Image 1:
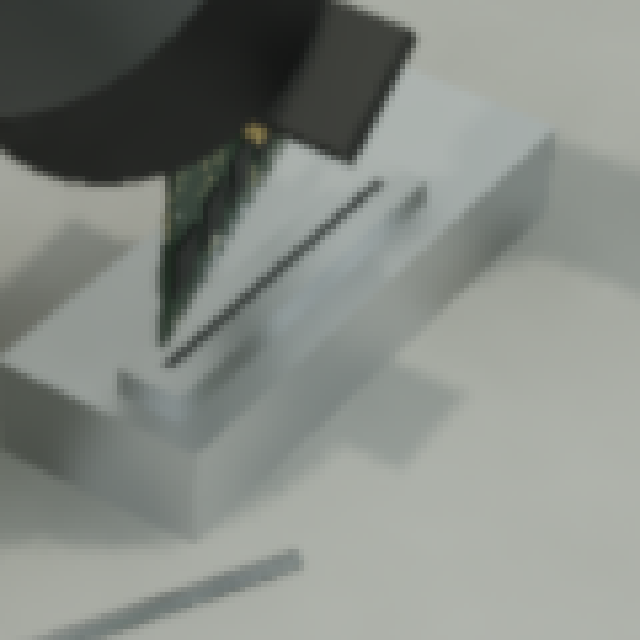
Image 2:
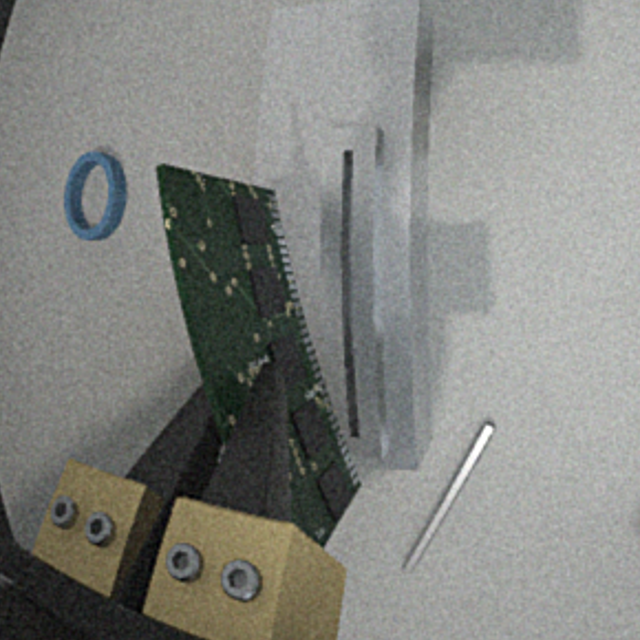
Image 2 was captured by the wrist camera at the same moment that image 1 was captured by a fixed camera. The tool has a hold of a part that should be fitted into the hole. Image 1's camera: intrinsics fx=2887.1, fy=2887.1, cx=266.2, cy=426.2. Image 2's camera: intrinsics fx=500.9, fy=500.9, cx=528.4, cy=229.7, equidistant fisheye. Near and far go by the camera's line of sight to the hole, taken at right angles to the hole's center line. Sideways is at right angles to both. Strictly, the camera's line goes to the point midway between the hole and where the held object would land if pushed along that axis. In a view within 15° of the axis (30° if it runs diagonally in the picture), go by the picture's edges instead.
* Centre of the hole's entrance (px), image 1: (278, 269)
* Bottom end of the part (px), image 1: (229, 233)
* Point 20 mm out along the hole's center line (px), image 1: (282, 182)
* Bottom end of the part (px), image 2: (309, 343)
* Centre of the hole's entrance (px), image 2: (346, 297)
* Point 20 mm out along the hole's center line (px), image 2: (312, 308)
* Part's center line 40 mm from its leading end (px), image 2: (214, 391)
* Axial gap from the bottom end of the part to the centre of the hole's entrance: 11.6 mm
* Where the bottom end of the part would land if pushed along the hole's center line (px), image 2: (329, 334)
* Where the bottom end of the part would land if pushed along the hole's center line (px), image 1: (228, 283)
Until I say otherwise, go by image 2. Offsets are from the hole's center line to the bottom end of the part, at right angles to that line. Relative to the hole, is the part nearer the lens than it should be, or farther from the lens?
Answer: Farther
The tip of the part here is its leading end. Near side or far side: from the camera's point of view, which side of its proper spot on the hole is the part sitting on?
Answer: Far side
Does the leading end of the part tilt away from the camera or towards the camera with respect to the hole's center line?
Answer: Away
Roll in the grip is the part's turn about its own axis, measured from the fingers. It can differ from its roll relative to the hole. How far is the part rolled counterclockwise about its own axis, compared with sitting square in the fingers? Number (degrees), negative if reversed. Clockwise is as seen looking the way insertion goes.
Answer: +15
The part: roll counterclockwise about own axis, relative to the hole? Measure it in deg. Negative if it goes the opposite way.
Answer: +15
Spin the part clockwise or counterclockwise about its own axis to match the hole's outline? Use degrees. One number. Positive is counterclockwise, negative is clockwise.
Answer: -15
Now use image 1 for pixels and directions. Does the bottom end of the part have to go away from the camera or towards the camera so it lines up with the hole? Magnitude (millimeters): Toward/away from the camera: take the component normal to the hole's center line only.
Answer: Away, 4.9 mm
